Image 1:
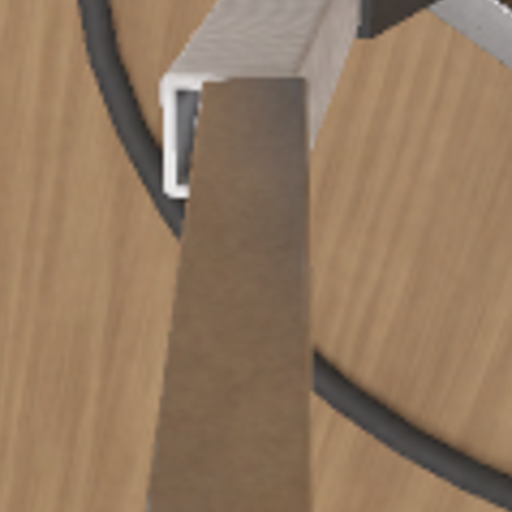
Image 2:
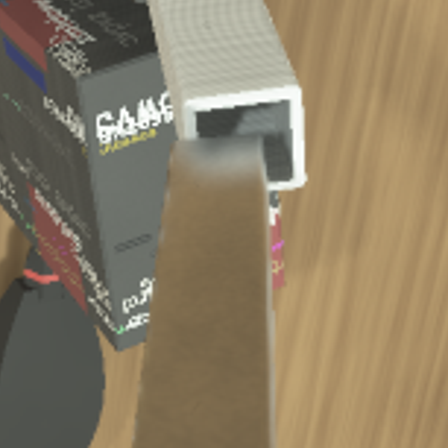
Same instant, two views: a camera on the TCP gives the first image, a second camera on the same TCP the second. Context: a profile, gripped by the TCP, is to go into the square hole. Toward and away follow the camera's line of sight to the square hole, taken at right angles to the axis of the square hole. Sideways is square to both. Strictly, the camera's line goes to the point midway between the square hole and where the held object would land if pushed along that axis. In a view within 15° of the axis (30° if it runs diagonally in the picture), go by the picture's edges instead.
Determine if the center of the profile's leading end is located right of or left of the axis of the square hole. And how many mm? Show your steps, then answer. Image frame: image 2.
Tip at [220, 178], square hole at [245, 146]
Gap along the axis ≈ 1.9 mm
Pushed straight in, it lands at [218, 169]
Its miss has a component of 32.6 px left
Scale that way ≈ 9.15 px/mm
Offset = 32.6 / 9.15 = 3.6 mm
Answer: Left, 3.6 mm
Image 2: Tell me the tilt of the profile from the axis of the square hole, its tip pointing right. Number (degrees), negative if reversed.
8
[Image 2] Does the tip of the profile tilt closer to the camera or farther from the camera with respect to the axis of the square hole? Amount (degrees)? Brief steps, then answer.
Tip at [220, 178]
30 mm back along its center line: [213, 328]
If it were straight, that would be at [267, 352]
The difference has a component of 33.4 px closer to the camera
At about 8.86 px/mm, that's 33.4 / 8.86 = 3.8 mm
Its rear end leans asin(3.8 / 30) = 7° that way, so its tip points farther from the camera
Answer: Farther, 7°
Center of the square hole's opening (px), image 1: [226, 141]
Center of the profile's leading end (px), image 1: [255, 125]
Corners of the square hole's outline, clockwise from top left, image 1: [174, 88], [279, 94], [279, 194], [176, 186]
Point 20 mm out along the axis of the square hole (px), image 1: [181, 226]
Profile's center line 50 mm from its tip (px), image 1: [236, 463]
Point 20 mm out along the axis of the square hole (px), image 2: [277, 249]
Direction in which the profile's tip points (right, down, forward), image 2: [0.11, -0.42, 0.90]
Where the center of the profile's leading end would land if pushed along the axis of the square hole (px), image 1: [259, 118]
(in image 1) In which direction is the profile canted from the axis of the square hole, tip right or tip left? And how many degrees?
Left, 10°
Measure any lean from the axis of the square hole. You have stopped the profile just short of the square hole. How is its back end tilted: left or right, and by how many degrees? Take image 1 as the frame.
Right, 10°
